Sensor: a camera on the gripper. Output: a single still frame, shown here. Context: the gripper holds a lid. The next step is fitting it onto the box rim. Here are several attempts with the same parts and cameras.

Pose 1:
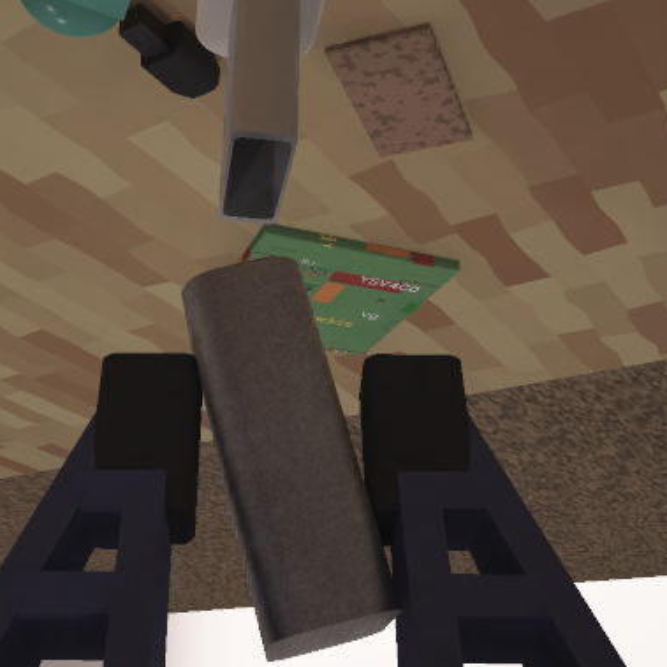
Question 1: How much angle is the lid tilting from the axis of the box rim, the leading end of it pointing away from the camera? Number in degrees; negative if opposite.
-1
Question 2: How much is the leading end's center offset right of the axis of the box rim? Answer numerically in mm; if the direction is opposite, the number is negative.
-0.8
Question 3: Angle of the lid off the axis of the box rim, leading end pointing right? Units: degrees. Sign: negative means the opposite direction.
-16
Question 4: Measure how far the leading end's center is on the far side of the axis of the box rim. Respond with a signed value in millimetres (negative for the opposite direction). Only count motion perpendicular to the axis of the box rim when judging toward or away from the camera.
8.2
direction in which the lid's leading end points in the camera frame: [-0.24, -0.88, 0.40]
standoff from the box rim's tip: 9.8 mm

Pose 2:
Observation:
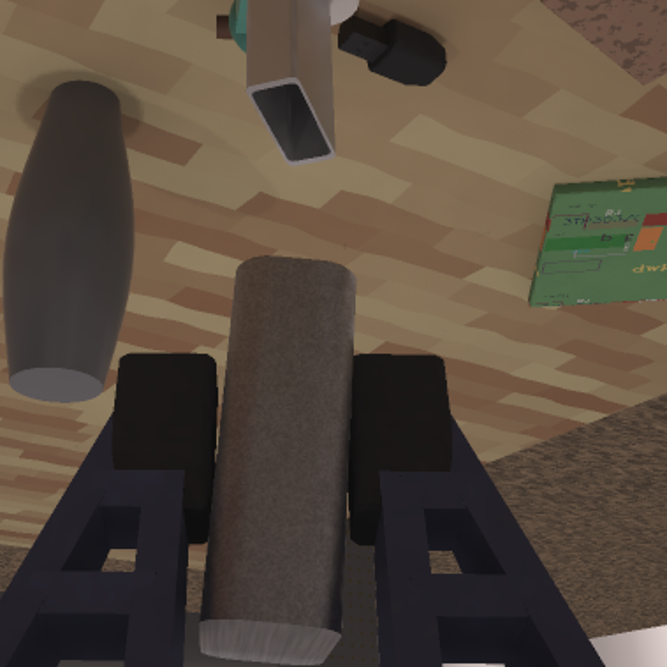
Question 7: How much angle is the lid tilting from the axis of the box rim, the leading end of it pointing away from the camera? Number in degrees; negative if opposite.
0
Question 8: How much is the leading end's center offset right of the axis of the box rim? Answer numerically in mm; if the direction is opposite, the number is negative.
-0.5
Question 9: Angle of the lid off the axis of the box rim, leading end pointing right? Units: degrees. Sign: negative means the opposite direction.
4
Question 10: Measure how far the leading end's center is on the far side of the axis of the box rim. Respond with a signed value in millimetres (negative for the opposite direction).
-3.4
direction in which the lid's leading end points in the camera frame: [0.08, -0.88, 0.46]
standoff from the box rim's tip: 25.2 mm

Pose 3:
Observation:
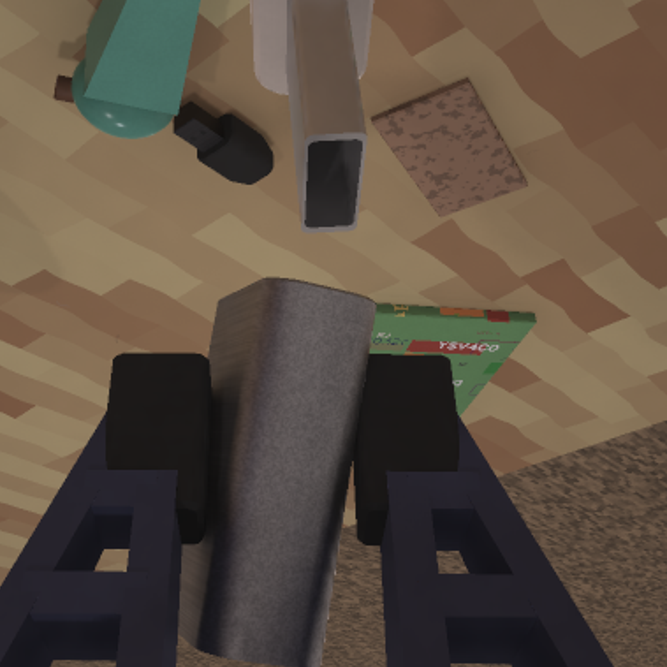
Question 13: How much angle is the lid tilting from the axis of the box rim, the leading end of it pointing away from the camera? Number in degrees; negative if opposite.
-21
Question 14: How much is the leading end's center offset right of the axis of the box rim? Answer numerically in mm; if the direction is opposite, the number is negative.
-5.1
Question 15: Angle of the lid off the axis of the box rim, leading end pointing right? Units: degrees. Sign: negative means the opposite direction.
15
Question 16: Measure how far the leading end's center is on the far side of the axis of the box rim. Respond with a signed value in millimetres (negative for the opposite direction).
1.6
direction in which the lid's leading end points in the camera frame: [0.17, -0.97, 0.18]
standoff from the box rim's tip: 12.4 mm

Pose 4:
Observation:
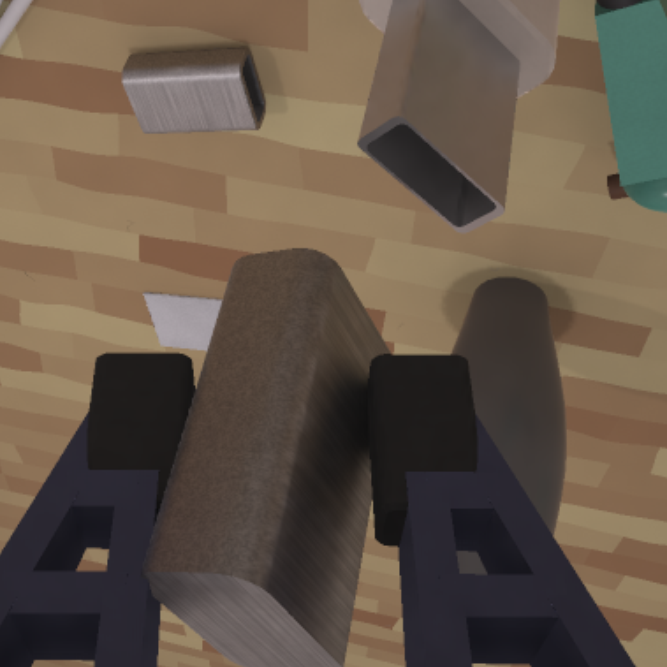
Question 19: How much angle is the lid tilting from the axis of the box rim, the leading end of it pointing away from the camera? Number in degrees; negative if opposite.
-2
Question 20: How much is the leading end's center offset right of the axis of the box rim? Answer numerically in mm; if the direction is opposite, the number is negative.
-8.4
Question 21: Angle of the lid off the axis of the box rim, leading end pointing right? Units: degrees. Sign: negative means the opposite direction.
-1
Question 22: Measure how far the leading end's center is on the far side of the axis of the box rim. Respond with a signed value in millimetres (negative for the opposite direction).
10.3
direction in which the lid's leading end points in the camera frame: [0.22, -0.78, 0.58]
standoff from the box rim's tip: 12.1 mm

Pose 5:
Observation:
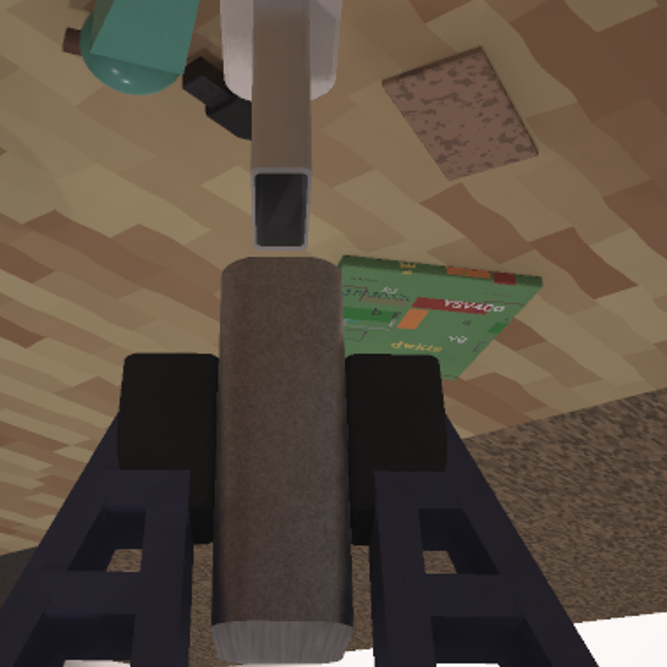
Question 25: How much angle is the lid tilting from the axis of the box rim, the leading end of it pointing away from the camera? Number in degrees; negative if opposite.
0
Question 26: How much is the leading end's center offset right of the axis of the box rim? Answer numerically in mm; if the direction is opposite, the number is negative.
0.0
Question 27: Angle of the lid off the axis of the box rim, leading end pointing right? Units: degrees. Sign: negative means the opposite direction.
0
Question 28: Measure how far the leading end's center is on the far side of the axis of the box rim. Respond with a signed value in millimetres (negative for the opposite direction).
0.0
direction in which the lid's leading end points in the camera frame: [0.01, -0.88, 0.47]
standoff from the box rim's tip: 11.5 mm

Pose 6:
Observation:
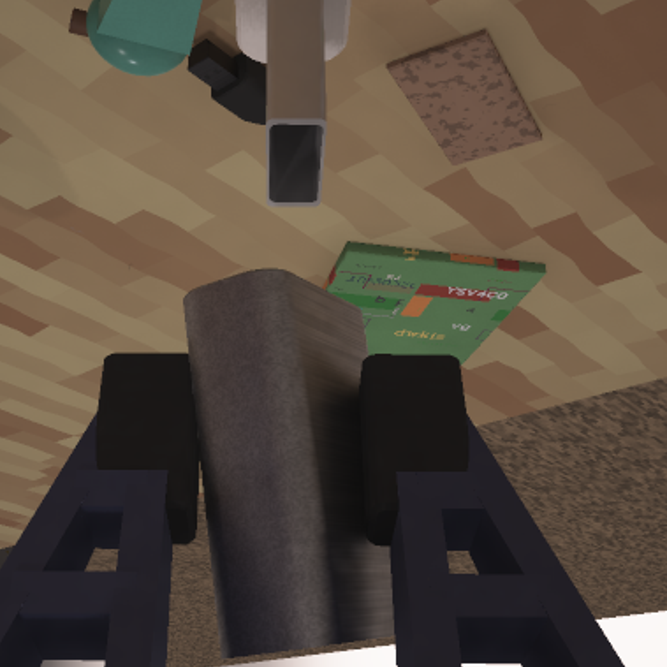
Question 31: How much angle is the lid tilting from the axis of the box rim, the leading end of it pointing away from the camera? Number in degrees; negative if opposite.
-9
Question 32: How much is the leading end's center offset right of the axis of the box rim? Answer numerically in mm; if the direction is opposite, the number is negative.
-2.0
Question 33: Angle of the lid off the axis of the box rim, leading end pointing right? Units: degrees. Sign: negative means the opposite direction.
-7
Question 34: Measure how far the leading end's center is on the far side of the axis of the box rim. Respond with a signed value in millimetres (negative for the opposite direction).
0.3
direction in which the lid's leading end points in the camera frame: [-0.12, -0.94, 0.32]
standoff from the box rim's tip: 16.5 mm

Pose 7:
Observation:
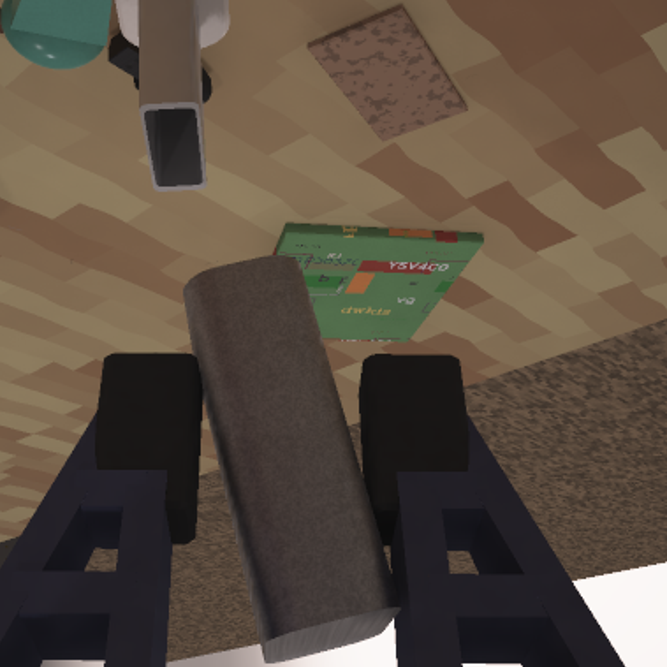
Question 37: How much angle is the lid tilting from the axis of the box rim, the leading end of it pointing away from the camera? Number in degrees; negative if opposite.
-2
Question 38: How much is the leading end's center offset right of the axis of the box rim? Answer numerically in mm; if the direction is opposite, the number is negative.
6.3
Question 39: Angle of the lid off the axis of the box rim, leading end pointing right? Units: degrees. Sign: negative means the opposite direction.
-10
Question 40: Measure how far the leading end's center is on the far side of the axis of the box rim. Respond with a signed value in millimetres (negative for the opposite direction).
0.2
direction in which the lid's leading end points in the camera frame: [-0.24, -0.88, 0.42]
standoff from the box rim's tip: 19.5 mm

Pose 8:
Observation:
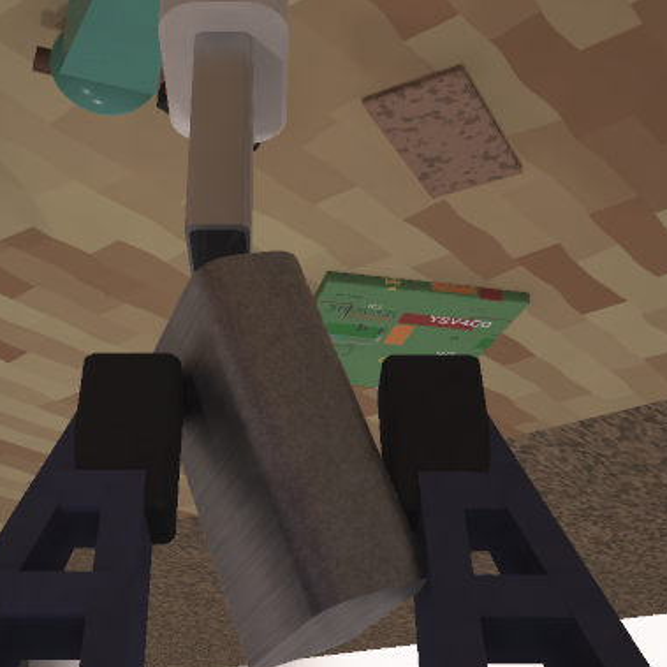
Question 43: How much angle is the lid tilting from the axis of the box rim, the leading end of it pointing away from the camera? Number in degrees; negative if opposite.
1
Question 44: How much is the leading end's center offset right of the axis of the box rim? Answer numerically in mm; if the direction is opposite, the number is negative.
0.1
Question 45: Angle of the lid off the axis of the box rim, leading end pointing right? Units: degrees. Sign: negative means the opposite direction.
-20
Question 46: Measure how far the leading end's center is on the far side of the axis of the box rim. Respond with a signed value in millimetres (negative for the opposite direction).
2.0
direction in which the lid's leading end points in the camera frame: [-0.33, -0.83, 0.45]
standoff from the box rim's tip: 4.1 mm
